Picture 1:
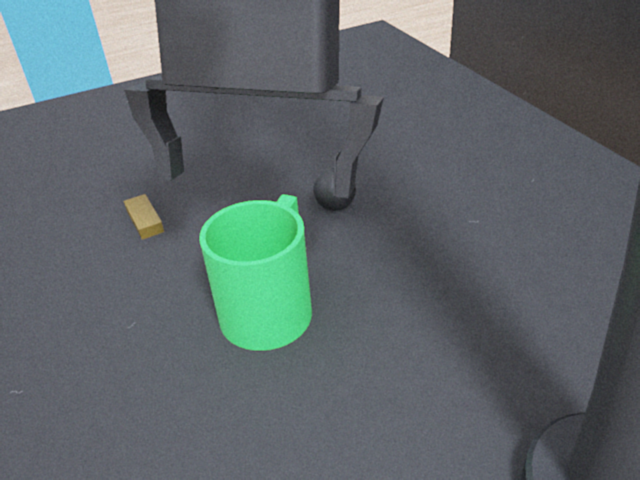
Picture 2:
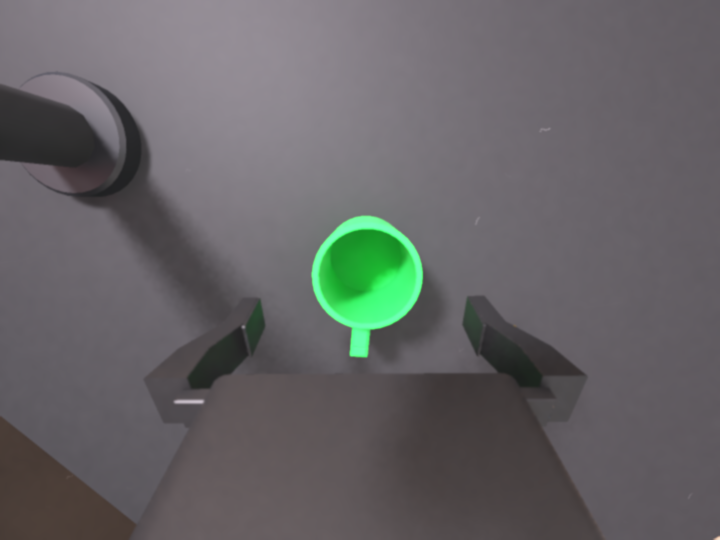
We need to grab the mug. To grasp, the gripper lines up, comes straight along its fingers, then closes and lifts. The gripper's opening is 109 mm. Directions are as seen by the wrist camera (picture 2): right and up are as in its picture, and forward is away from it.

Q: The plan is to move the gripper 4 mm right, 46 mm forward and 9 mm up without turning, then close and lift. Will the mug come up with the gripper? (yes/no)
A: yes

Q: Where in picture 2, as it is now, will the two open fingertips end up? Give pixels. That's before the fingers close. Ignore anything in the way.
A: (289, 290) and (446, 289)
